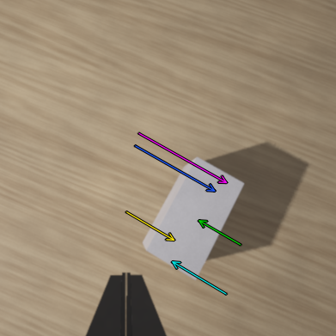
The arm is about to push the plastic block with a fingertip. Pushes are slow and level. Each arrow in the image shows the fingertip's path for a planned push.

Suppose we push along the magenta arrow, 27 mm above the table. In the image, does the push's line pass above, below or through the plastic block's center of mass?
Above it

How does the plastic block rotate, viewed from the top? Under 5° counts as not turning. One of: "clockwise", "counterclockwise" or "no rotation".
clockwise
